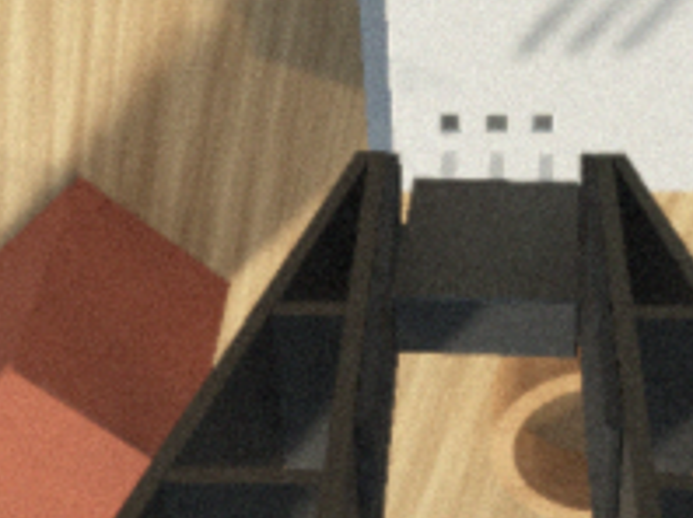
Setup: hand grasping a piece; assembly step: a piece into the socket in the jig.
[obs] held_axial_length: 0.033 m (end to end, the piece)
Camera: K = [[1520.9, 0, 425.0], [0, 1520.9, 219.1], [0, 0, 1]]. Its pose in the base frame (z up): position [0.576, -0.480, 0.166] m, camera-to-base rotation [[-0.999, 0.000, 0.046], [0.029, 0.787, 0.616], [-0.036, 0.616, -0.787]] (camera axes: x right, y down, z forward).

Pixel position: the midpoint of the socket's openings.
(496, 123)
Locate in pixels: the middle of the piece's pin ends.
(497, 158)
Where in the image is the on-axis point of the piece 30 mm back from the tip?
(486, 310)
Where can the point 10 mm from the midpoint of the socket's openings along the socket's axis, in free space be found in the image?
(496, 177)
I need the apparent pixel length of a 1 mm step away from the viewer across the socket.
7.5
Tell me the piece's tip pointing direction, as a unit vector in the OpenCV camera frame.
[0.07, -0.49, 0.87]
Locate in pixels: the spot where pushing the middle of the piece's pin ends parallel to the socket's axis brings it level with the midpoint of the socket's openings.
(497, 117)
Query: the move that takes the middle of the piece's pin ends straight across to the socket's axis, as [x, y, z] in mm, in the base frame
[0.1, 0.8, 0.0]
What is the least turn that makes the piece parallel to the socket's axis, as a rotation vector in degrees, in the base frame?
[-9, -2, 0]
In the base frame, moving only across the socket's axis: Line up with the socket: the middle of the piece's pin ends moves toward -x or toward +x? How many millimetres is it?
+x, 0.1 mm
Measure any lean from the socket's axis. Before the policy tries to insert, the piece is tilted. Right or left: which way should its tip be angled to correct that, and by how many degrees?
Left, 2 degrees
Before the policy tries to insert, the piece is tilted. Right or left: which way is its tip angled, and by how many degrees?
Right, 2 degrees
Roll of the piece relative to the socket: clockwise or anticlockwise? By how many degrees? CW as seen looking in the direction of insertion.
0°
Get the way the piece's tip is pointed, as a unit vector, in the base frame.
[-0.03, 0.16, -0.99]
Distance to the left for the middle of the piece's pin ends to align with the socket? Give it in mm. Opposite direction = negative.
0.1
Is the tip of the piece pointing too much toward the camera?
No
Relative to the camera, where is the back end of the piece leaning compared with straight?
Toward the camera
